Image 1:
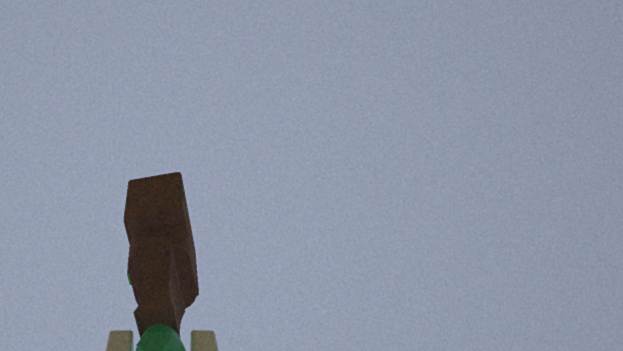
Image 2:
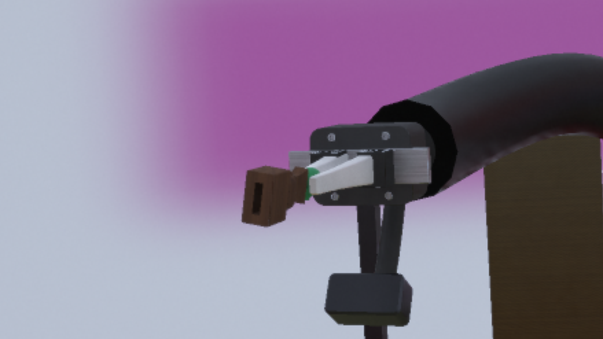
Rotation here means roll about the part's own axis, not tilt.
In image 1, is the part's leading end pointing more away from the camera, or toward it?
Away

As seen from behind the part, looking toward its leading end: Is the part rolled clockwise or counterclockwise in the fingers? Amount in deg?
10.5° counterclockwise
